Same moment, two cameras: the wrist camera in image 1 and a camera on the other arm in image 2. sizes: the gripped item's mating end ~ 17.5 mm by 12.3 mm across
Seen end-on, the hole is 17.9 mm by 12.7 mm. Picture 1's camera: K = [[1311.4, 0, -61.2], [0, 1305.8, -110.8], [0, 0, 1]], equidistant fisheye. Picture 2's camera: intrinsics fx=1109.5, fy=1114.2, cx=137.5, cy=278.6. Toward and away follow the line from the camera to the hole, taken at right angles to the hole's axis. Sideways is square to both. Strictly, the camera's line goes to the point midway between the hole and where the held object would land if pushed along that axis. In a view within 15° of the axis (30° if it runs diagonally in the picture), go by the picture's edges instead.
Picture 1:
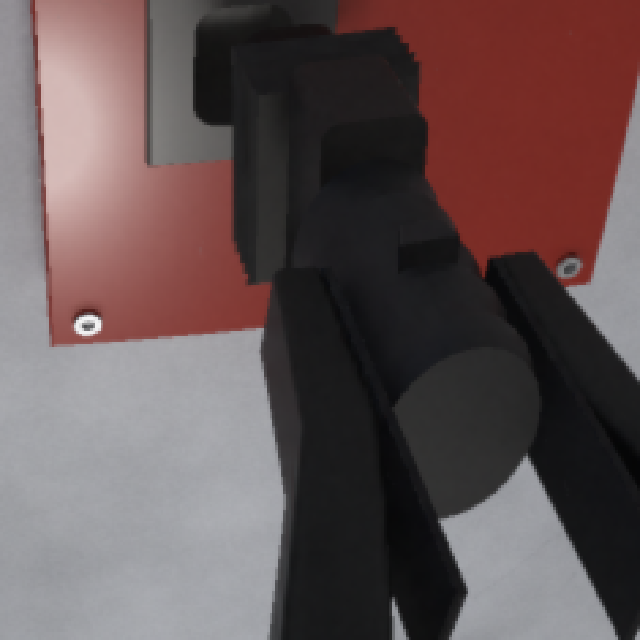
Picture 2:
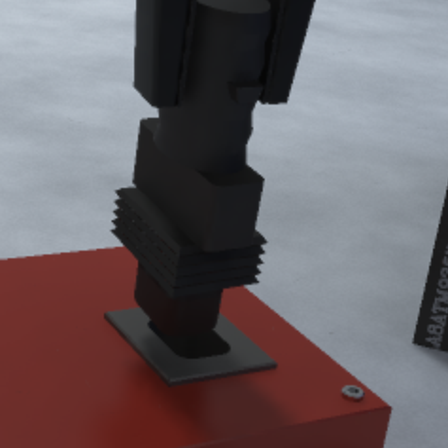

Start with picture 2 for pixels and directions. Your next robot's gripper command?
Swing the gripped item's back end 5° away from the viewer, pivoting on its tip. Shift the gripped item 3.5 mm to the right and 2.8 mm away from the viewer. Then push it straight in.
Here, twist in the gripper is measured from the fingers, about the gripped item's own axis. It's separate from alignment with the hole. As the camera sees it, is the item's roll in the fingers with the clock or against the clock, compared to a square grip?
against the clock
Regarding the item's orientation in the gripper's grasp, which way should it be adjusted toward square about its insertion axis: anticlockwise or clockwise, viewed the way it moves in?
Clockwise
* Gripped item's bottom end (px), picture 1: (286, 87)
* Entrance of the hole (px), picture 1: (242, 67)
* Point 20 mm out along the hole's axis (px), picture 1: (274, 159)
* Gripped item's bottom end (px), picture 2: (174, 312)
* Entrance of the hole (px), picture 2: (188, 335)
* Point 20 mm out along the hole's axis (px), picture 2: (200, 245)
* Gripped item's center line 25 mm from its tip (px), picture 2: (191, 200)
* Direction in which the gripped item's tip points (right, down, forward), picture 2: [-0.12, 0.86, 0.50]
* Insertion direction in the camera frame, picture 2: [-0.09, 0.90, 0.42]
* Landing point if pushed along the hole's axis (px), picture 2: (171, 340)
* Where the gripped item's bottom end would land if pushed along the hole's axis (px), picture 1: (276, 60)
